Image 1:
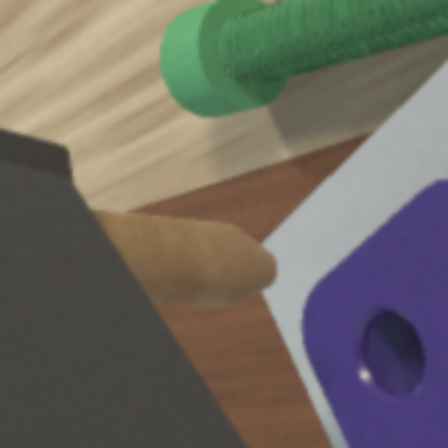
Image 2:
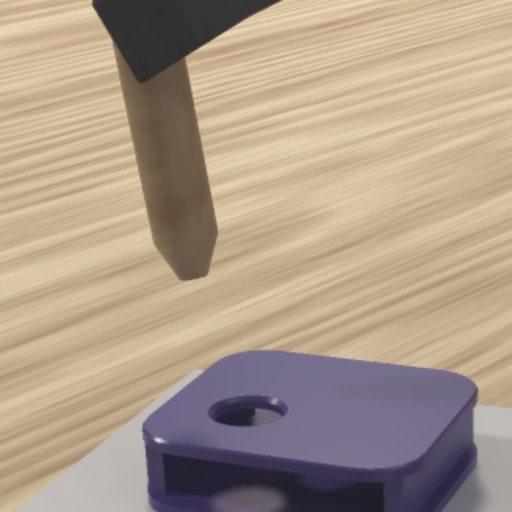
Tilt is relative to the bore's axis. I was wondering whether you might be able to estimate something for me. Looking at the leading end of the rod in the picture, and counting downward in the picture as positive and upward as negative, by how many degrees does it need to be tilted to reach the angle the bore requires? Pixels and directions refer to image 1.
-10°
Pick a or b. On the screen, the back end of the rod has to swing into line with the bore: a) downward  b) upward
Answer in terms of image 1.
a
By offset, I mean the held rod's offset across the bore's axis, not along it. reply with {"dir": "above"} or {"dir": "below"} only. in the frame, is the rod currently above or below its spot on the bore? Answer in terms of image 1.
{"dir": "above"}
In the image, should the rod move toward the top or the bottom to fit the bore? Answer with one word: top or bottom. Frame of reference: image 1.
bottom
